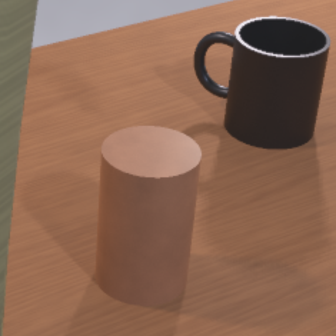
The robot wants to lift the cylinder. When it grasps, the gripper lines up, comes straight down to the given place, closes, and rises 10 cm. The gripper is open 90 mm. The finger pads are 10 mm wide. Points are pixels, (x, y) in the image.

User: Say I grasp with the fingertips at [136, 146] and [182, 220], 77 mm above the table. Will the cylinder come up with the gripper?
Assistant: Yes.
